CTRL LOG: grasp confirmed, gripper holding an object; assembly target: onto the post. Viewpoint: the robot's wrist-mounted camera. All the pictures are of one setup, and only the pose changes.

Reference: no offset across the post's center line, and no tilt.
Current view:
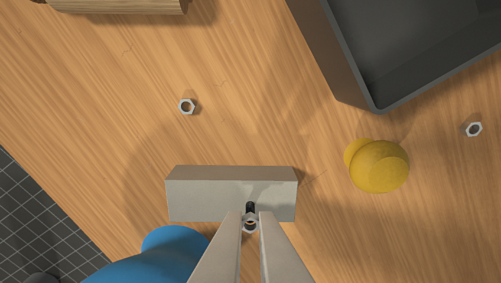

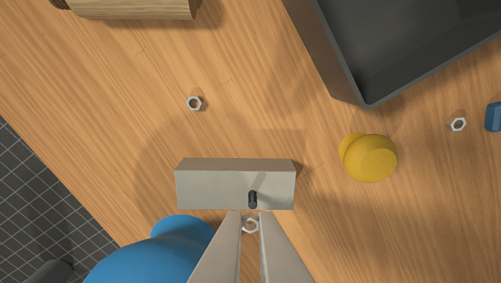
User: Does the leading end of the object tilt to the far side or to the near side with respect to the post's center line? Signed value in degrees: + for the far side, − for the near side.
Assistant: -1
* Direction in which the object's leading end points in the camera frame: [0.03, -0.33, 0.94]
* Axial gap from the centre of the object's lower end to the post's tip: 13 mm

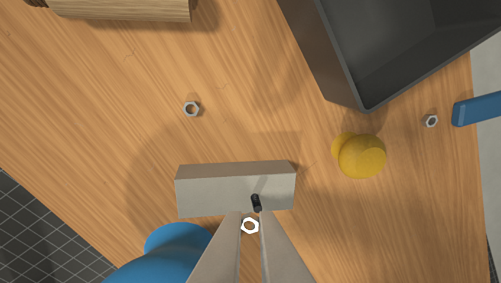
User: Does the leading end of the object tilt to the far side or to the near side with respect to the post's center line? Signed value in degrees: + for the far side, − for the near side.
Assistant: 5
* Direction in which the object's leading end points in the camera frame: [0.18, -0.32, 0.93]
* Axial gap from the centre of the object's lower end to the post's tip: 13 mm

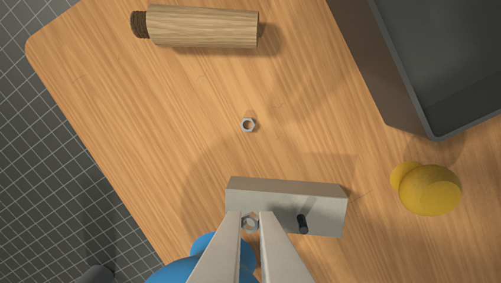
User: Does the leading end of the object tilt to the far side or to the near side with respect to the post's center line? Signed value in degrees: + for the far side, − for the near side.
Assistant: 12
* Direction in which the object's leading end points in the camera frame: [0.35, -0.05, 0.94]
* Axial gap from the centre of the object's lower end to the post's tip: 11 mm

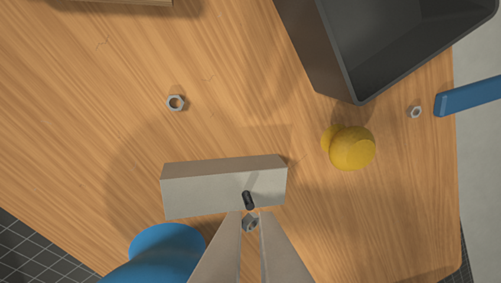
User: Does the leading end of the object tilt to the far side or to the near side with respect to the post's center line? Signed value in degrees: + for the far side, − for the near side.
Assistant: -17
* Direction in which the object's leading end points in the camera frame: [-0.66, -0.42, 0.63]
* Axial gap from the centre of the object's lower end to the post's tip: 10 mm
